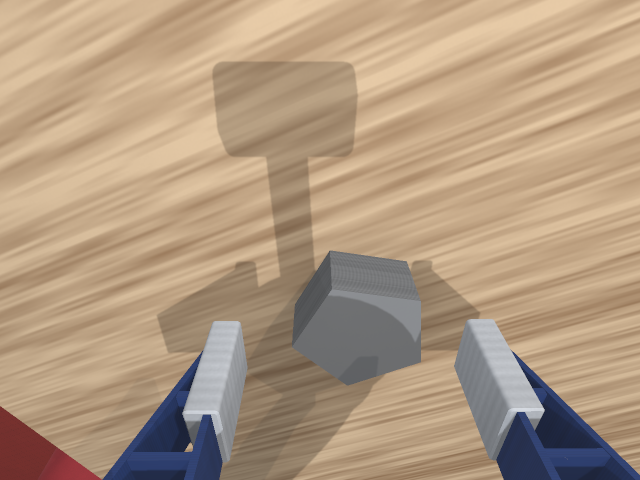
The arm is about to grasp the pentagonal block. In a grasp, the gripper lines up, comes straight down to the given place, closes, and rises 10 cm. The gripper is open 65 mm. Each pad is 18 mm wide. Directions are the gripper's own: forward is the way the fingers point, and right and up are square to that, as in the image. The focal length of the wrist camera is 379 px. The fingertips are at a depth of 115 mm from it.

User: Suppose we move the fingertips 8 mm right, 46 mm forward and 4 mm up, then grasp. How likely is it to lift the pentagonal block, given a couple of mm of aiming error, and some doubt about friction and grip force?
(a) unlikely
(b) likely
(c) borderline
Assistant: c
